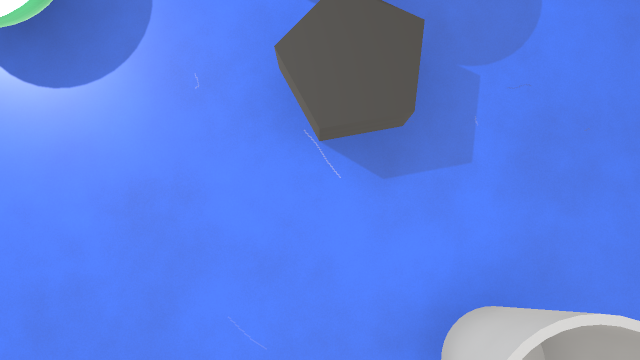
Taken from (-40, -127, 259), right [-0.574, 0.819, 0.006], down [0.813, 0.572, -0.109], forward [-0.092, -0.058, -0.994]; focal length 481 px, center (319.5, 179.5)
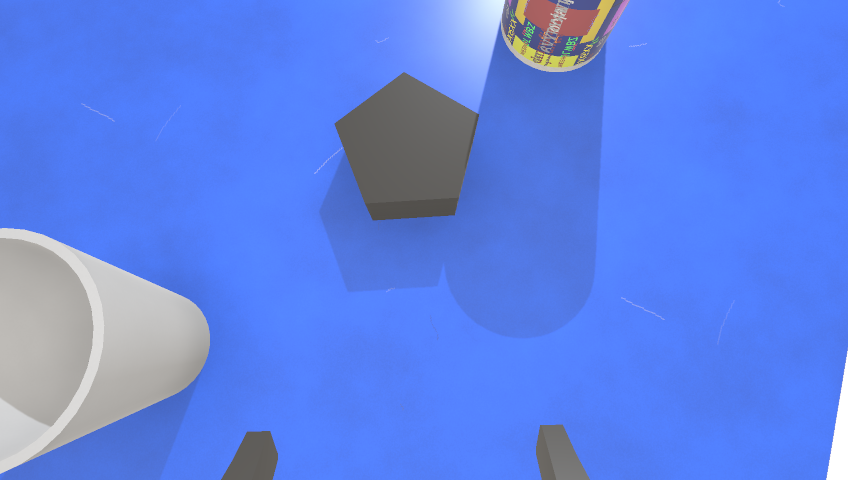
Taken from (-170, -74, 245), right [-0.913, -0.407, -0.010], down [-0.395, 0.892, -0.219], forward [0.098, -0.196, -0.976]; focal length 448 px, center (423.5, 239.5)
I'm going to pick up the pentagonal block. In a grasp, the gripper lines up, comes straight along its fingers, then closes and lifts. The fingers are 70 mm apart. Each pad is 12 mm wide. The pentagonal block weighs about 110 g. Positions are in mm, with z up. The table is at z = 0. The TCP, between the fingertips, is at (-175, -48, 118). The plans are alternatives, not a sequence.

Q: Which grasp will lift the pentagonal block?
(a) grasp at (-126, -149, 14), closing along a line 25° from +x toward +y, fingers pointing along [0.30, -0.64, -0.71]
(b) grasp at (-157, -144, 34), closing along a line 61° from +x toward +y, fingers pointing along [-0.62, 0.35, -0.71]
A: (a)

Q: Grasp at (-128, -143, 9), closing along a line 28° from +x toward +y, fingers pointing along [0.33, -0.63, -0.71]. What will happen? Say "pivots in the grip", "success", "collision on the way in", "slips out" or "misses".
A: success

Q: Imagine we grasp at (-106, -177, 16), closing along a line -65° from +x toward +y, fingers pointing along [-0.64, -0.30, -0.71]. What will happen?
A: A finger hits the pentagonal block on the way in.

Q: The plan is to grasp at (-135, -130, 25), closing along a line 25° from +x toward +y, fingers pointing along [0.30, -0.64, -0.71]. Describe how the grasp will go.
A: It slips out as the fingers close.

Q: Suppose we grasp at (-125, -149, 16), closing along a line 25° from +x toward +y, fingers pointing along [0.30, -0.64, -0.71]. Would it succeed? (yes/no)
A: yes

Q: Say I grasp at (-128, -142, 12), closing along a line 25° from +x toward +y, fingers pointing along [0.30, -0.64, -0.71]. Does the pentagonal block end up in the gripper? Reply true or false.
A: true
